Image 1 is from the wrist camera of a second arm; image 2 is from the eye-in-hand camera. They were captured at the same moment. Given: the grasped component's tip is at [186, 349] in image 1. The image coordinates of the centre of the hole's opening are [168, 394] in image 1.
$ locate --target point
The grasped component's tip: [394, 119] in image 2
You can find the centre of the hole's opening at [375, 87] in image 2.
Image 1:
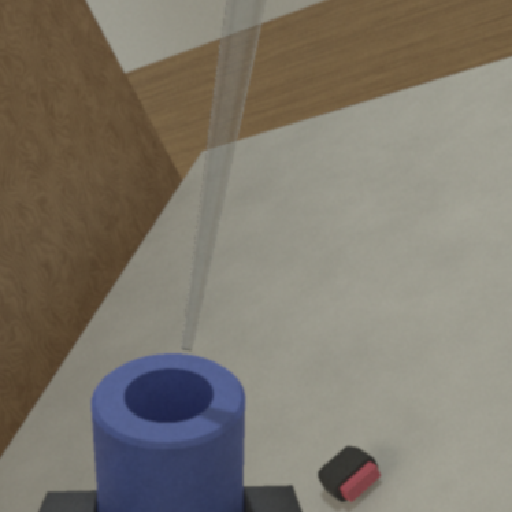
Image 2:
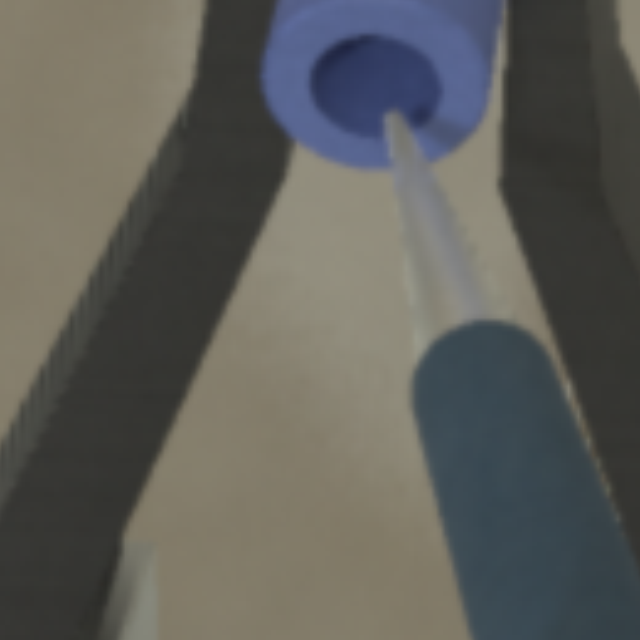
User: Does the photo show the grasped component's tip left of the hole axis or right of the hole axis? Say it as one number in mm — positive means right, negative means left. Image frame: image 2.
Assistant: 1
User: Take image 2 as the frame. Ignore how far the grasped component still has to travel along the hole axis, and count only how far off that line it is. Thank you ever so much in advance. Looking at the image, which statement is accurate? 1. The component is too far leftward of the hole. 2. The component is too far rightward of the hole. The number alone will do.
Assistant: 2
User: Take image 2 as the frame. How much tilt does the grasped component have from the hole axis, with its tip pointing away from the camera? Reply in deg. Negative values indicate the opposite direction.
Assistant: 27.8
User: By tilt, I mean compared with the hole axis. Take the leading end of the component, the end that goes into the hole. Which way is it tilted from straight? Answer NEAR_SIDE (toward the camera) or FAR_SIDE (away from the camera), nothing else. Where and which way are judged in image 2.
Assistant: FAR_SIDE
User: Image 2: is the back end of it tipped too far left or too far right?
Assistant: right
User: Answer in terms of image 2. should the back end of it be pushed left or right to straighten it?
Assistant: left
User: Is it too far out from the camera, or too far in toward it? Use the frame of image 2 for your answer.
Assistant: Too far in toward the camera, 1 mm.
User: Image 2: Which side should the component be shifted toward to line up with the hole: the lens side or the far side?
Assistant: the far side
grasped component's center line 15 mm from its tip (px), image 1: [215, 178]
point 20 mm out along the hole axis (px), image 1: [164, 185]
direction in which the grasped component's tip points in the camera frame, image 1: [-0.17, 0.99, -0.01]
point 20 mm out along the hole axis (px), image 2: [329, 314]
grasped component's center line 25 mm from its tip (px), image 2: [429, 224]
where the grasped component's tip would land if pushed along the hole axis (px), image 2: [402, 77]
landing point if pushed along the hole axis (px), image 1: [186, 387]
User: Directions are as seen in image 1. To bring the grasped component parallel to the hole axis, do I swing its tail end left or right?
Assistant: left
